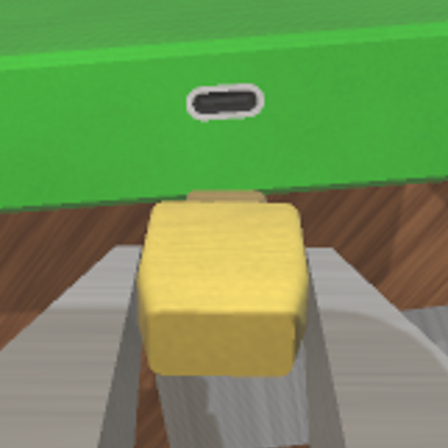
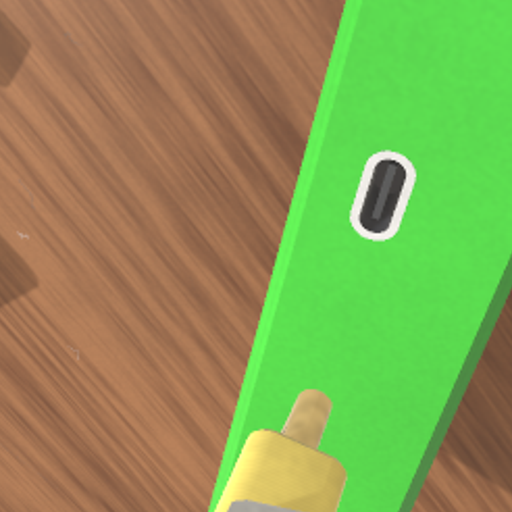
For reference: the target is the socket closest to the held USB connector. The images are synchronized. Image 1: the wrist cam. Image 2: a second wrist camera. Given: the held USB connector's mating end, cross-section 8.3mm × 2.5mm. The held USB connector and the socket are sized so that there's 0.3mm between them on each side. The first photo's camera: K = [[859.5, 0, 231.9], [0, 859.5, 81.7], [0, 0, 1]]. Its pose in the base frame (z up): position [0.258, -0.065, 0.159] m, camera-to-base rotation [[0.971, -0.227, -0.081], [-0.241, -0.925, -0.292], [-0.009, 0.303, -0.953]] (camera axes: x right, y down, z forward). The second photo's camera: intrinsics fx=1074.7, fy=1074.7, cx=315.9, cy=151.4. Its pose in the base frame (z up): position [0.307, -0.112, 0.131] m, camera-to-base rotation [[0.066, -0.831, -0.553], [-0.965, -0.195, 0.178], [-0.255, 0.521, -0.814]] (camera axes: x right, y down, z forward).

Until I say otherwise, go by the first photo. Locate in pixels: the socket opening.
[225, 102]
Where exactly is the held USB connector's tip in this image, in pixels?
[226, 200]
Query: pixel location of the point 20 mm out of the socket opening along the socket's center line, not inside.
[222, 159]
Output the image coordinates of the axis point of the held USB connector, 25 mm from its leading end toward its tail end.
[221, 343]
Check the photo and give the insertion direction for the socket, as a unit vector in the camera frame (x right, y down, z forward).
[0.01, -0.30, 0.95]
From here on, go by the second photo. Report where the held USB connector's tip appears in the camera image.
[303, 425]
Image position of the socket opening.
[382, 196]
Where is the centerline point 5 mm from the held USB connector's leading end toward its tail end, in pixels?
[283, 478]
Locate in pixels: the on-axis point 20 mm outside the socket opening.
[330, 336]
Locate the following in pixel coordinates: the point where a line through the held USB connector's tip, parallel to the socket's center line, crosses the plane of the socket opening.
[387, 193]
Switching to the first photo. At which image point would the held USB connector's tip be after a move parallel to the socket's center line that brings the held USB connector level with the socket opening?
[229, 104]
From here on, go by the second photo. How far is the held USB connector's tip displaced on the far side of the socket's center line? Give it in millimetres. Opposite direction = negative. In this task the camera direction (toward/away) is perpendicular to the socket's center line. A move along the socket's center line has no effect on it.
-0.6
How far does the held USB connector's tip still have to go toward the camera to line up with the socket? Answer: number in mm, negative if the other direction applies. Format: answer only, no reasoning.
-0.6
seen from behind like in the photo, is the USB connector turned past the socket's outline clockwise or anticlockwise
clockwise
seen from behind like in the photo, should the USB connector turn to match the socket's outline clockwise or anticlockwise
anticlockwise
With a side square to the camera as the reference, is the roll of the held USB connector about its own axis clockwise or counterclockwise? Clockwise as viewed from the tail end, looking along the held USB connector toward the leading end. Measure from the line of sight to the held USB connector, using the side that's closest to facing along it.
Clockwise
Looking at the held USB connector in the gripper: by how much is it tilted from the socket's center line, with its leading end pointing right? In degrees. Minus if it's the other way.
0
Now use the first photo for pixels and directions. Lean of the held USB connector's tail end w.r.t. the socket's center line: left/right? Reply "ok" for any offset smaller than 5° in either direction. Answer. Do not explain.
ok
